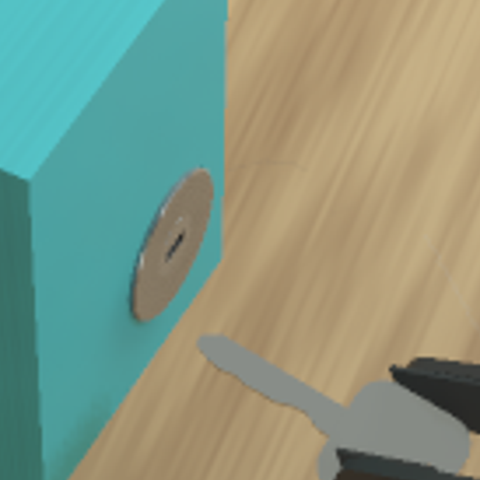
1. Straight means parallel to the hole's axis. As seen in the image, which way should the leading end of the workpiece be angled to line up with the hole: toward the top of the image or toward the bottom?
bottom
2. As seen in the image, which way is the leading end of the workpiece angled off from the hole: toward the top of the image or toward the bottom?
top
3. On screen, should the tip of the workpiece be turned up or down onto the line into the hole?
down
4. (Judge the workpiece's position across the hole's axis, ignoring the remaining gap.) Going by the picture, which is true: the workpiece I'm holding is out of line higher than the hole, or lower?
lower
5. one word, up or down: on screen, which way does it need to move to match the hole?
up
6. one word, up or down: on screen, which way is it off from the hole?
down
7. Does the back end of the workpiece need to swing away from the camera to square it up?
No
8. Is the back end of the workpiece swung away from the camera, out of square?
Yes
